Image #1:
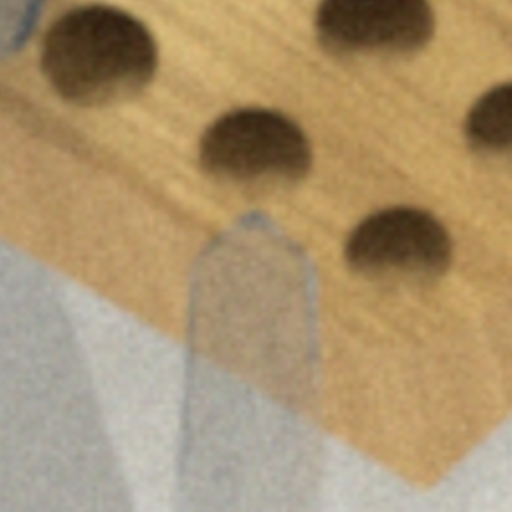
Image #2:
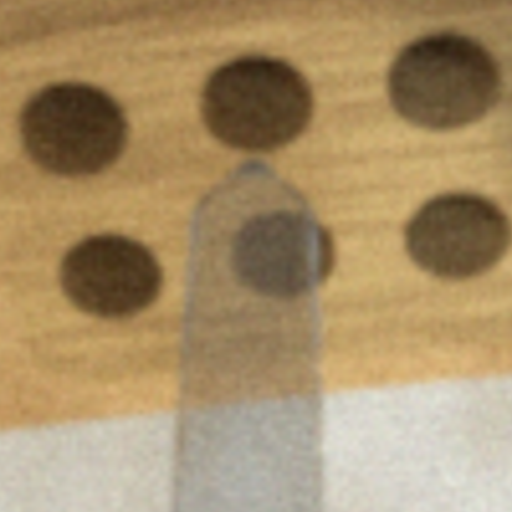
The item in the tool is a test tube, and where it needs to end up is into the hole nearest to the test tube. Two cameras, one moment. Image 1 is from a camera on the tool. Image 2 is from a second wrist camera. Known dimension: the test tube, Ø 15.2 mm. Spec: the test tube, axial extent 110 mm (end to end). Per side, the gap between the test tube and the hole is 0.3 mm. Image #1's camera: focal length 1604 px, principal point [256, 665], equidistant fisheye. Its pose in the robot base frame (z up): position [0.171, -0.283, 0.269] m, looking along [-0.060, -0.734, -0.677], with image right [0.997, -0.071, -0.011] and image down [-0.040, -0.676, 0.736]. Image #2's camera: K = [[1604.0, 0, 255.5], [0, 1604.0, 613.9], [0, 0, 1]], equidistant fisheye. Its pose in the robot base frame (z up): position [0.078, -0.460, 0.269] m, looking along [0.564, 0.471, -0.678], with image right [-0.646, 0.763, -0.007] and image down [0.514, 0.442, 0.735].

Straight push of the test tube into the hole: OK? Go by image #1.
Yes. It's lined up and straight, so push it straight in.
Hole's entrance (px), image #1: [254, 156]
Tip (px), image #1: [254, 222]
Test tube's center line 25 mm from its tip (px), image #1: [252, 335]
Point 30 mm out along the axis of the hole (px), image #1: [252, 276]
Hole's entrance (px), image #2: [256, 104]
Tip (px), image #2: [254, 170]
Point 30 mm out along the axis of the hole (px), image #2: [254, 224]
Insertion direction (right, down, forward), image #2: [0.01, -0.74, 0.68]
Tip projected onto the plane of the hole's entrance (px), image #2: [255, 105]
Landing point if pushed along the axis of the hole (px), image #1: [256, 156]
